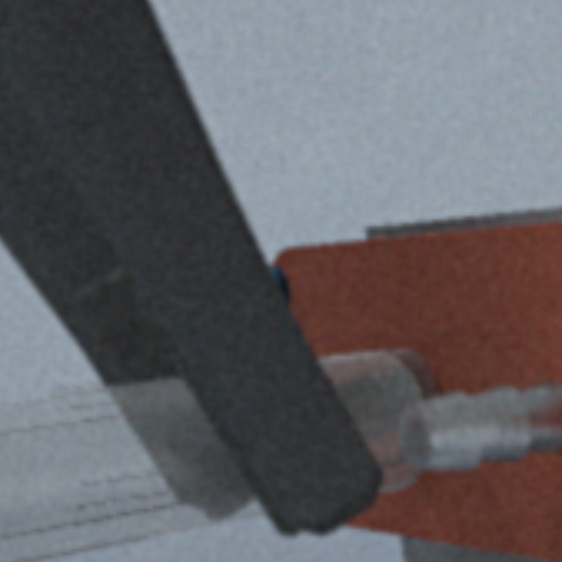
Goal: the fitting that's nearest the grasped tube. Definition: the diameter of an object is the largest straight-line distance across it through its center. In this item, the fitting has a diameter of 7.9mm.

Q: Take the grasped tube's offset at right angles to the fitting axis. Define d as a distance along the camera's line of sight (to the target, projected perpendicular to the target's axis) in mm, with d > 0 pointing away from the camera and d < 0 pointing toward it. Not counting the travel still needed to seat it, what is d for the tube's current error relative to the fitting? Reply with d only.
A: -2.1
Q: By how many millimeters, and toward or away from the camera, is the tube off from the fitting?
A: 2.1 mm toward the camera.
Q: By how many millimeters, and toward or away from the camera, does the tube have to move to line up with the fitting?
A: 2.1 mm away from the camera.
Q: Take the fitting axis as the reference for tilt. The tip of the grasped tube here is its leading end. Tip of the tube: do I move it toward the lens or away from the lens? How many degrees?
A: Toward the lens, 2°
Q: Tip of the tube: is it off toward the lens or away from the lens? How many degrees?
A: Away from the lens, 2°
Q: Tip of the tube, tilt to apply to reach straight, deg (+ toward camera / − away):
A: 2°
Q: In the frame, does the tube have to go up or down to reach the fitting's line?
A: It has to go down in the frame.
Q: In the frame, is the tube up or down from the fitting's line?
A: It's up from the line in the frame.
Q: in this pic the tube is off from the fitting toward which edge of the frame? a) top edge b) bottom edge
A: a
